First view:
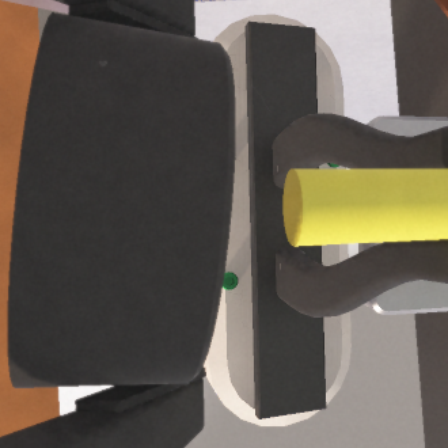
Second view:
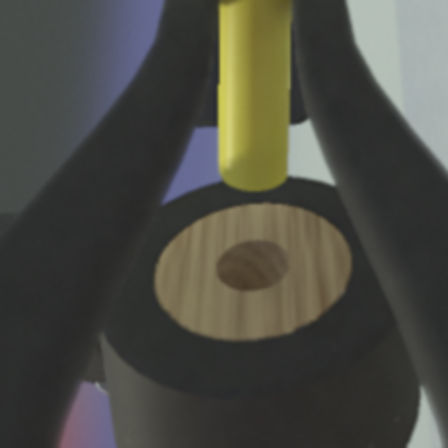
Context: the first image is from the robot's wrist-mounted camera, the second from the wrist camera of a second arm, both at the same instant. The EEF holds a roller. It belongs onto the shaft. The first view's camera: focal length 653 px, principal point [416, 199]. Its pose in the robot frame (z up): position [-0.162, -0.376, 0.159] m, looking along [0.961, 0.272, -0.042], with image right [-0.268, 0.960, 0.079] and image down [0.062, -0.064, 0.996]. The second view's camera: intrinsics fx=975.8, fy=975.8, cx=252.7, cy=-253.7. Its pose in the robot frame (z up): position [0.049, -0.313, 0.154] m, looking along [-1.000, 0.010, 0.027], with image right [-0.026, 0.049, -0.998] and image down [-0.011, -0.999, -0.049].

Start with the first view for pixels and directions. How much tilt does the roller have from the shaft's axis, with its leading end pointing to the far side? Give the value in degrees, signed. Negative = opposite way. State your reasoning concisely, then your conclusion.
If it were straight, the roller would be seen about 83° from end-on
It's seen about 83° from end-on
Its rear end leans 83 - 83 = 0°
Answer: 0
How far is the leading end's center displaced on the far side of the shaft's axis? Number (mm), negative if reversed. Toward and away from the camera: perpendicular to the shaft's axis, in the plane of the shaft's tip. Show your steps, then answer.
The first view: leading end at [204, 210], shaft at [292, 207]
The second view: leading end at [253, 264], shaft at [253, 169]
Let g be the gap along the axis, d the offset away from the first view's camera, and s the offset downward in the first view
s ≈ 0.2 mm
In the first view it looks 10.6 mm out along the axis: 0.97 g + 0.25 d = 10.6
In the second view it looks 11.2 mm out along the axis: 0.84 g + 0.54 d + 0.01 s = 11.2
Solving: g = 9.3 mm, d = 6.2 mm
Answer: 6.2
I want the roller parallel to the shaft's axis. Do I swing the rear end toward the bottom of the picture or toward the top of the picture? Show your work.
Leading end at [204, 210]
10 mm back along its center line: [115, 204]
If it were straight, that would be at [115, 213]
The difference has a component of 8.9 px toward the top of the picture
At about 8.61 px/mm, that's 8.9 / 8.61 = 1.0 mm
Its rear end leans asin(1.0 / 10) = 6° that way, so its leading end points toward the bottom of the picture
Answer: down
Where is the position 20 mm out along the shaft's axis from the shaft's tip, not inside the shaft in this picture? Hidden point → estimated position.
[107, 211]
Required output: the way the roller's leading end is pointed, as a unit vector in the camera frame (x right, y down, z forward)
[0.90, 0.09, 0.42]
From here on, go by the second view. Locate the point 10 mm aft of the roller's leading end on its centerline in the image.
[260, 333]
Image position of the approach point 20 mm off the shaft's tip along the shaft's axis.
[252, 303]
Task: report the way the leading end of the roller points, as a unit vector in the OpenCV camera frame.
[-0.10, -0.98, -0.16]
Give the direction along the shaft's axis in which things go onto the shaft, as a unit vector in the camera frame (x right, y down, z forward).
[0.01, -0.99, -0.16]
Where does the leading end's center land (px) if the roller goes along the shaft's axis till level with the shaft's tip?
[253, 199]
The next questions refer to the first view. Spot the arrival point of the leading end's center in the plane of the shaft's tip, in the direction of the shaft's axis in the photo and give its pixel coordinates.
[279, 209]
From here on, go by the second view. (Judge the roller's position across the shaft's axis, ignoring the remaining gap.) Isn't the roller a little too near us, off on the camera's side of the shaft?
Yes
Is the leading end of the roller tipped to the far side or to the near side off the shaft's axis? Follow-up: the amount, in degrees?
0°
